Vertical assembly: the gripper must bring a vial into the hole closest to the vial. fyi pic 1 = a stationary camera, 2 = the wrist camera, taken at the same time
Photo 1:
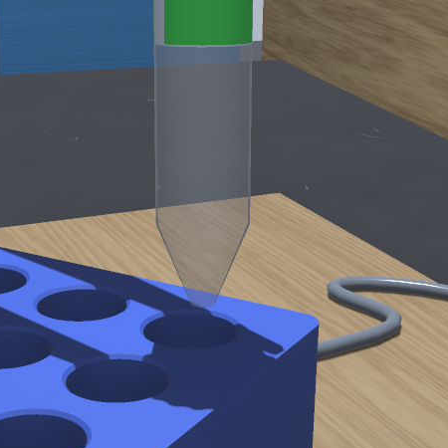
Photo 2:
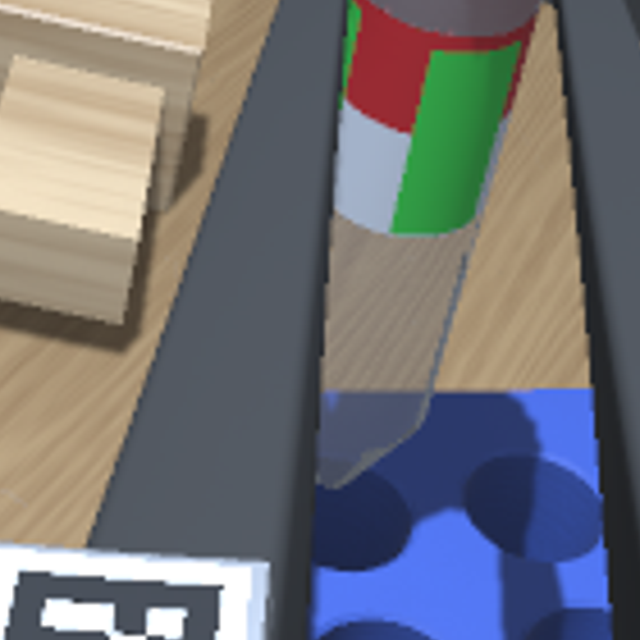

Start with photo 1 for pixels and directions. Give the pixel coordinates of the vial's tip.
(202,304)
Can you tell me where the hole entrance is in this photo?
(190,328)
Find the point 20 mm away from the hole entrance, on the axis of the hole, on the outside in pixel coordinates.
(191,248)
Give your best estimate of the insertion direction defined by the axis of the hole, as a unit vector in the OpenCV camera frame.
[-0.01, 0.93, 0.37]
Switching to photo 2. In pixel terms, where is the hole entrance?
(338,509)
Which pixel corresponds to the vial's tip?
(330,474)
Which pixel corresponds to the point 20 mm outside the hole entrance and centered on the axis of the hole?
(368,420)
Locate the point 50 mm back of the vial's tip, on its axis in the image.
(387,234)
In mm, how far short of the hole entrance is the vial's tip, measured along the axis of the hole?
5.9 mm
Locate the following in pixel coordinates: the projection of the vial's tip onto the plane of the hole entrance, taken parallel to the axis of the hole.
(322,499)
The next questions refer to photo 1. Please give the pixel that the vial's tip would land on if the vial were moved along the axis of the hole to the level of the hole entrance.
(202,327)
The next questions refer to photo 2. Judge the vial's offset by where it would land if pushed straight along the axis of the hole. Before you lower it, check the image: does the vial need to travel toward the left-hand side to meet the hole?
No
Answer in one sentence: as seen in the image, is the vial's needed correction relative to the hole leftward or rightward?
Its needed correction is rightward.
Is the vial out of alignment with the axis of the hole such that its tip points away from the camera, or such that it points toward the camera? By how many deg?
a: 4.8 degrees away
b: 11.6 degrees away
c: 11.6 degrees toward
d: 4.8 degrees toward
a
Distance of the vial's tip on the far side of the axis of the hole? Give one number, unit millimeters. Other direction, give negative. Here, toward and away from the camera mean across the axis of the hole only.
1.1
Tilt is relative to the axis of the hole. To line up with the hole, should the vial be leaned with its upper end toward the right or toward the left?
Its upper end should be leaned toward the right.
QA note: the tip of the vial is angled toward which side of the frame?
Right
